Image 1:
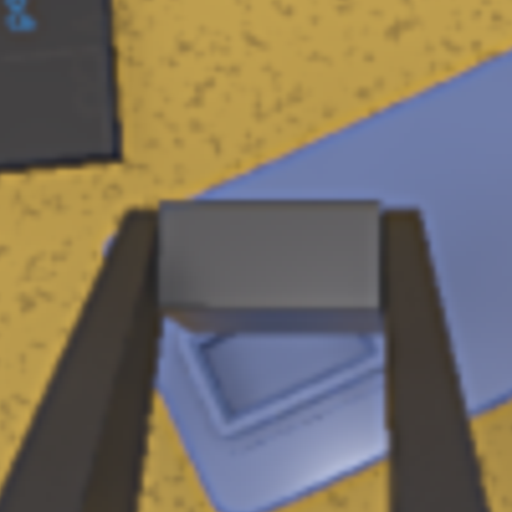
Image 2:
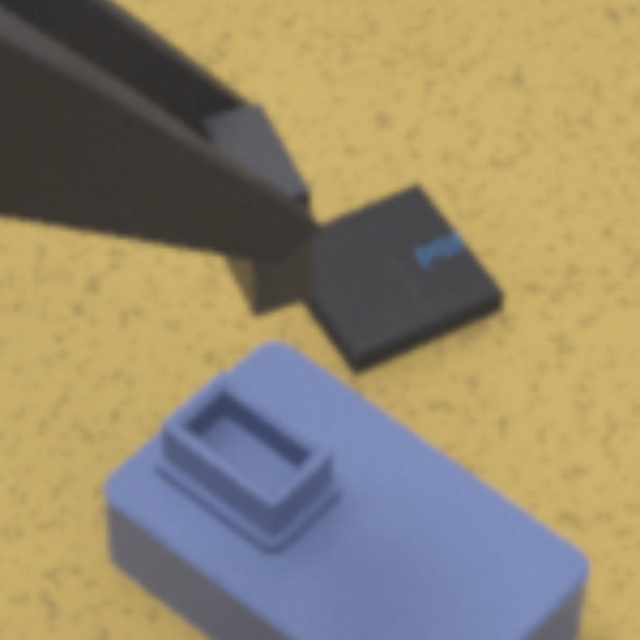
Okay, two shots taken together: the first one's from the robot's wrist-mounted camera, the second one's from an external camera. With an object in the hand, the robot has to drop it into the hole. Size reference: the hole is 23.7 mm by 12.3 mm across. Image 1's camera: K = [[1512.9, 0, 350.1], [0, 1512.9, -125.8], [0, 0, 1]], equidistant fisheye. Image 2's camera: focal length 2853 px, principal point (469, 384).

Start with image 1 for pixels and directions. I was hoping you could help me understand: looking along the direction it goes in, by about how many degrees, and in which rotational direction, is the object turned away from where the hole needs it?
26° clockwise

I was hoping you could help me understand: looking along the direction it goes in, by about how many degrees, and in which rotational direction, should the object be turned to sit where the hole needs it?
26° counterclockwise

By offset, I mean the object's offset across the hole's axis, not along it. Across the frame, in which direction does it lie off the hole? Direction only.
right

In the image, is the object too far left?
No
